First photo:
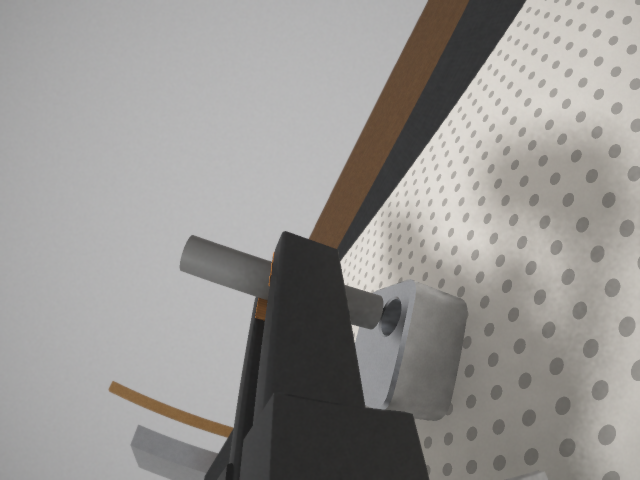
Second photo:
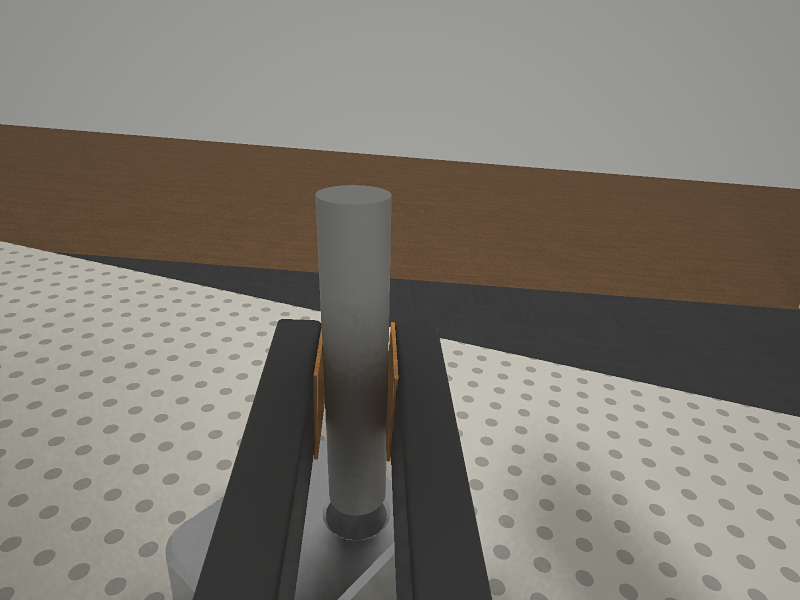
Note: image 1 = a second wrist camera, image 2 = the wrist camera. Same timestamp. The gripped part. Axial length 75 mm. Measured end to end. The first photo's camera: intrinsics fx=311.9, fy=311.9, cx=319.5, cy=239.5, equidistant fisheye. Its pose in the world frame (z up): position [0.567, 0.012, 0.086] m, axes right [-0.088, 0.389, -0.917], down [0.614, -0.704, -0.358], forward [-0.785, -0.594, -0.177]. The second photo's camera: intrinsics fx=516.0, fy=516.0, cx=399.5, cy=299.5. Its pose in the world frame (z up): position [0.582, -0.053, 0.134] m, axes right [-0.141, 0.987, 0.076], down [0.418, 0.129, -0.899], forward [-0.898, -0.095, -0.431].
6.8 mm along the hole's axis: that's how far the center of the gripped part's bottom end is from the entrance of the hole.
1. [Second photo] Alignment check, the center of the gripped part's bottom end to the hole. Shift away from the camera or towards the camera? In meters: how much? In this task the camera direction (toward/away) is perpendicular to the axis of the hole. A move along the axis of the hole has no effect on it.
0.000 m
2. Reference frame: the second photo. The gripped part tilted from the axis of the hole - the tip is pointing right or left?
Right
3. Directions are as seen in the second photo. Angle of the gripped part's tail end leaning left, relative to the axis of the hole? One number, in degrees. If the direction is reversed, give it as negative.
3
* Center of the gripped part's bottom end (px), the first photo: (374, 312)
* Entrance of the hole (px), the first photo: (389, 316)
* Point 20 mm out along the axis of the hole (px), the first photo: (344, 301)
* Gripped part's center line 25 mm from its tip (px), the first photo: (314, 294)
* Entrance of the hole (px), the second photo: (356, 511)
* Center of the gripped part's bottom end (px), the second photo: (357, 492)
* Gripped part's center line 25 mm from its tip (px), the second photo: (356, 411)
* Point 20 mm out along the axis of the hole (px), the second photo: (359, 450)
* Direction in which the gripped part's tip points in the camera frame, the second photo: [-0.03, 0.90, 0.44]
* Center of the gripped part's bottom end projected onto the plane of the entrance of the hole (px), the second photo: (356, 512)
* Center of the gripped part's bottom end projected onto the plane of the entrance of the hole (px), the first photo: (389, 317)
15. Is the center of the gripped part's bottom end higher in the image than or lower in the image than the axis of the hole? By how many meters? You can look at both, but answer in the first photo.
0.000 m
